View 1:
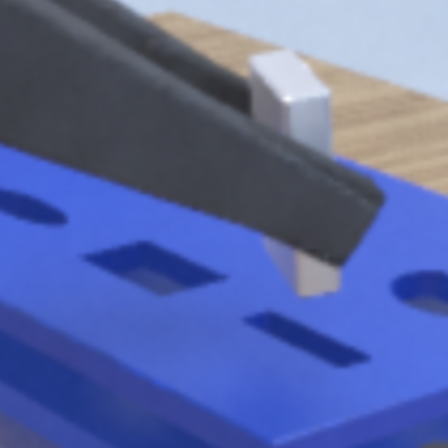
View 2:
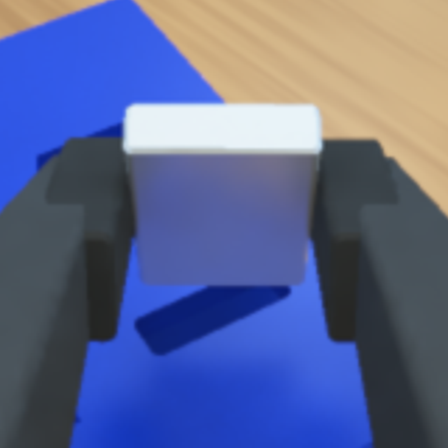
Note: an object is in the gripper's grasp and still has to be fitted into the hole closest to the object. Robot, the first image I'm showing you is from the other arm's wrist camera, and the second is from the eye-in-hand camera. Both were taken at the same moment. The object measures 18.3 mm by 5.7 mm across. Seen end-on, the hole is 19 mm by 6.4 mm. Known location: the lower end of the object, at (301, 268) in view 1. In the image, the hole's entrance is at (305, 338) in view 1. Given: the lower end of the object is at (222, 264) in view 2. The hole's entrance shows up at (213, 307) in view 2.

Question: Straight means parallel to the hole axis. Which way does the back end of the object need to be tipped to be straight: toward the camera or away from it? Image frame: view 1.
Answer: The back end needs to be tipped away from the camera.
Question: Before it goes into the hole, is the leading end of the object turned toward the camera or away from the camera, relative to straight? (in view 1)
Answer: away
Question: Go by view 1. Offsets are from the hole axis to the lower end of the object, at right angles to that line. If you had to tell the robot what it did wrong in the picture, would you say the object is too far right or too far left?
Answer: I'd say it's too far left.
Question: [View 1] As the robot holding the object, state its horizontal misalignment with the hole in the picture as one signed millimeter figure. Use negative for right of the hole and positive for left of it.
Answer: +2 mm
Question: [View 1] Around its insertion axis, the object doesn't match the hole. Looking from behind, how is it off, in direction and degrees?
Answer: Clockwise by 31°
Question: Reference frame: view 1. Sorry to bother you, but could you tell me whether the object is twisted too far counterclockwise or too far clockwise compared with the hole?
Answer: Clockwise
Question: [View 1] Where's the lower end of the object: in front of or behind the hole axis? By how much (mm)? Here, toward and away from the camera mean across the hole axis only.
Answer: in front, 2 mm
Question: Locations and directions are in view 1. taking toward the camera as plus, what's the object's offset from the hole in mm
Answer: +2 mm
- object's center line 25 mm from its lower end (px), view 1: (288, 80)
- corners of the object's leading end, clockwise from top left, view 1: (266, 247), (302, 240), (339, 291), (300, 298)
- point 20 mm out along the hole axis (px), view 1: (324, 192)
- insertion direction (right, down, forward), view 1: [-0.03, 0.87, 0.49]
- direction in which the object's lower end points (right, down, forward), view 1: [0.16, 0.85, 0.50]
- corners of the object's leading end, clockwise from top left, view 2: (144, 245), (299, 245), (301, 283), (143, 283)
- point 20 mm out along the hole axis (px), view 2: (211, 189)
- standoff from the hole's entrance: 10 mm
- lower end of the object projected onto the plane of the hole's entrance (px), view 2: (222, 320)
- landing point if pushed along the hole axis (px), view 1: (292, 342)
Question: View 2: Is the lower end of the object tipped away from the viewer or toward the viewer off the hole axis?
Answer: away
